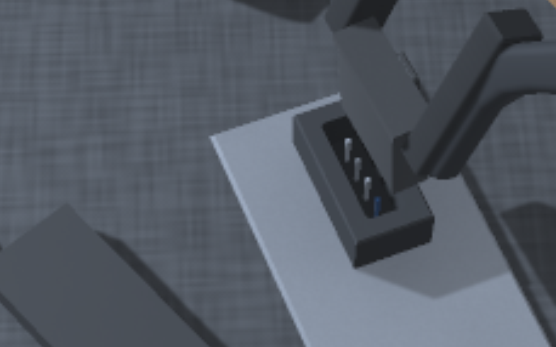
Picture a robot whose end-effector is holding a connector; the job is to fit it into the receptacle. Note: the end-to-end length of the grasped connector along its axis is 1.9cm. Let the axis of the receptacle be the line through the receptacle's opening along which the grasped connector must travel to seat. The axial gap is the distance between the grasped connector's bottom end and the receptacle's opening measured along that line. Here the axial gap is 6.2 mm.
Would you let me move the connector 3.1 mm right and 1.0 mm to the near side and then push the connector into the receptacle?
Not yet. That move goes the wrong way. Tilt the connector's tail end 3.4° right and 2.0° to the far side, pivoting on its bottom. Twist it 3.0° clockwise, as seen from its tail end. Move the connector 3.1 mm left and 1.0 mm to the near side. Then push it straight in.
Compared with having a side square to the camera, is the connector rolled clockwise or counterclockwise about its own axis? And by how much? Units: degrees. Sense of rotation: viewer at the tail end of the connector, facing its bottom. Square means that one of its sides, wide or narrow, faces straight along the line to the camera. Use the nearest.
Counterclockwise, 26.0°
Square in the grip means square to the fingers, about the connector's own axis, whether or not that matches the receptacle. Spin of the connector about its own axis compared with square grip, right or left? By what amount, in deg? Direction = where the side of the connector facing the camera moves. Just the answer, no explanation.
0.0°
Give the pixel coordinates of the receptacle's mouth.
(363, 164)
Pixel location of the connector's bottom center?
(384, 140)
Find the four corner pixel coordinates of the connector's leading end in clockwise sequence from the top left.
(339, 103), (375, 87), (430, 179), (393, 195)
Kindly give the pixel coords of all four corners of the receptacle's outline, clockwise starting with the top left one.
(320, 124), (359, 111), (407, 206), (367, 219)
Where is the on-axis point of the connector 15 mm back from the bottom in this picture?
(383, 89)
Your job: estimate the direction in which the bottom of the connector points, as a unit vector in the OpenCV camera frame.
[0.04, 0.40, 0.92]
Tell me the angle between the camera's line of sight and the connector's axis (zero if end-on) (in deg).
31.8°
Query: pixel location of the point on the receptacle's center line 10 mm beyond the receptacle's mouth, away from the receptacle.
(365, 130)
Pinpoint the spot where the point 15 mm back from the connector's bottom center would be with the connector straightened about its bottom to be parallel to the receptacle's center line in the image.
(389, 87)
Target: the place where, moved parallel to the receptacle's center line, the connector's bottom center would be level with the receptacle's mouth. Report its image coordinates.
(382, 161)
